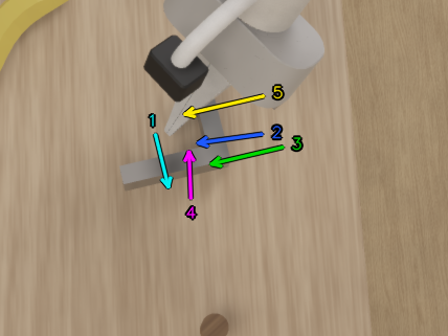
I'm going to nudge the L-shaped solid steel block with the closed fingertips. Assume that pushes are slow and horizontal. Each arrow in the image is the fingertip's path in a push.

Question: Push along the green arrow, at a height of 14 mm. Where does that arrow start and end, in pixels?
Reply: From (282, 147) to (211, 163)

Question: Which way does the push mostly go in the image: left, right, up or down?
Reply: left

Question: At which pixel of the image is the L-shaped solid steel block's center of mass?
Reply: (188, 144)

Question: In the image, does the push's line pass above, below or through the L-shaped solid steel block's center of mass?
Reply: Below it

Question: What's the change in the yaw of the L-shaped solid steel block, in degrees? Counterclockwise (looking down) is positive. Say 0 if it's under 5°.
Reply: -13
